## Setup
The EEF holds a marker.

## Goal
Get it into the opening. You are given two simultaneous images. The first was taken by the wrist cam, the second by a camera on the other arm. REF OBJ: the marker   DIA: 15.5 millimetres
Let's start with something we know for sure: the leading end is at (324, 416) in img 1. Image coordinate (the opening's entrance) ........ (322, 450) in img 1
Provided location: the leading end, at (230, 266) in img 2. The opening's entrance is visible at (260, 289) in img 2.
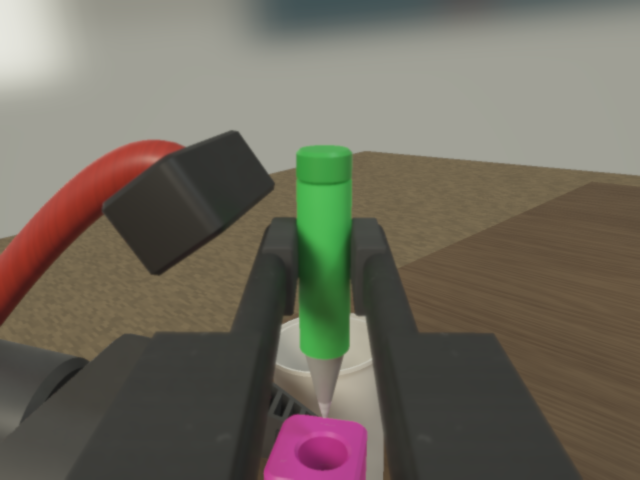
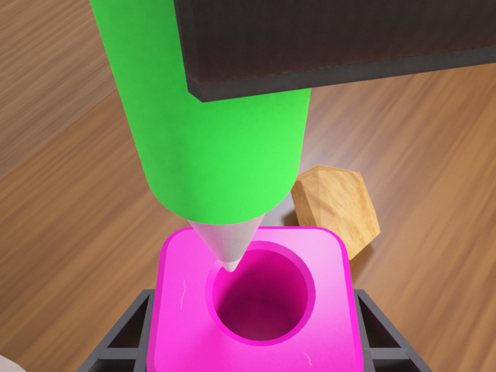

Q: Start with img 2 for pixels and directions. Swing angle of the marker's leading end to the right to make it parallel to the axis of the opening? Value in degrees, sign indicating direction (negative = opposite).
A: 0.0

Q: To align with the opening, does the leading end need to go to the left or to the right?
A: Right

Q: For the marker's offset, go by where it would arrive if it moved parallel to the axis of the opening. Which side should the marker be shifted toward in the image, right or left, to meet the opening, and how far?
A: Right, 4.7 mm
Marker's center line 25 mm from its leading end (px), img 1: (324, 348)
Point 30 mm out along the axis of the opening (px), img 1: (322, 368)
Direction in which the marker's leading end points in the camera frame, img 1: [0.01, 0.95, 0.32]
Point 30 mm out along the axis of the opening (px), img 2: (266, 184)
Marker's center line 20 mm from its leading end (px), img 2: (224, 190)
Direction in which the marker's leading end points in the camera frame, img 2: [0.00, 0.58, 0.82]
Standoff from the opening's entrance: 0.94 cm
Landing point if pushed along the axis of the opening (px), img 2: (232, 291)
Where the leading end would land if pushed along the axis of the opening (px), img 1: (324, 440)

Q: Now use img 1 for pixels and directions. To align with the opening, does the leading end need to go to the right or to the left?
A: Left

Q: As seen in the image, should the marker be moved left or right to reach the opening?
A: Left
